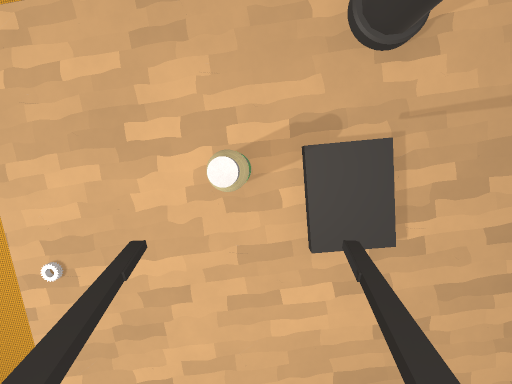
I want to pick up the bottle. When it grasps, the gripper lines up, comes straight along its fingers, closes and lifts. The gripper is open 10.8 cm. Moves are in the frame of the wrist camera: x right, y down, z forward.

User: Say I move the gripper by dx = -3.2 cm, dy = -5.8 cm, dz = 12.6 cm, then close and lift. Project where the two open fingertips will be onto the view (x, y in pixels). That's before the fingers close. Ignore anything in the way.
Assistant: (168, 164) and (270, 163)

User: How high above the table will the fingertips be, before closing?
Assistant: 6.6 cm

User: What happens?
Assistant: It's held firmly, and lifts cleanly.

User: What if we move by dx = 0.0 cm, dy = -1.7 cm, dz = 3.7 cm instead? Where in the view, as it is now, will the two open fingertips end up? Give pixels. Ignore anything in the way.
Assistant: (169, 208) and (324, 208)

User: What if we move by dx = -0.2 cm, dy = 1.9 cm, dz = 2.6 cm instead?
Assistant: (160, 264) and (325, 265)

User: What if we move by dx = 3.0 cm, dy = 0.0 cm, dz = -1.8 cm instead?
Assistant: (192, 251) and (418, 251)

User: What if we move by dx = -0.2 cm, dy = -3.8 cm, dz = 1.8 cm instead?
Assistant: (155, 177) and (328, 176)

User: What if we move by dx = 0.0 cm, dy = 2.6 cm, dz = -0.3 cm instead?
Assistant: (144, 292) and (344, 294)

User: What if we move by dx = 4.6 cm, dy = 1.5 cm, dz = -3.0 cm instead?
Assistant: (222, 291) and (475, 292)

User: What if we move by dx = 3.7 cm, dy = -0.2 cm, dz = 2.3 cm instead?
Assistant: (219, 232) and (387, 232)
